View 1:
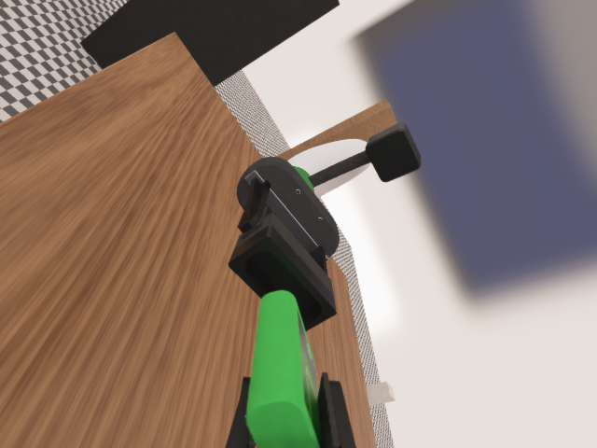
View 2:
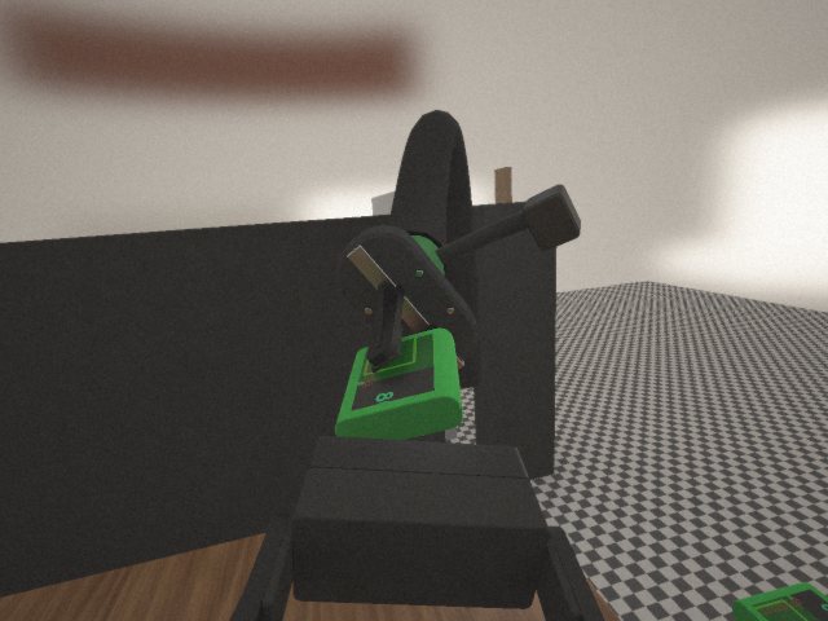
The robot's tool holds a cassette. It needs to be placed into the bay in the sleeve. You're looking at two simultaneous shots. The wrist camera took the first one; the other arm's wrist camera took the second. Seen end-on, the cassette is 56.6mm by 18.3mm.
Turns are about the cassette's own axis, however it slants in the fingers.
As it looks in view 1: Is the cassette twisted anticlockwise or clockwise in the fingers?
anticlockwise
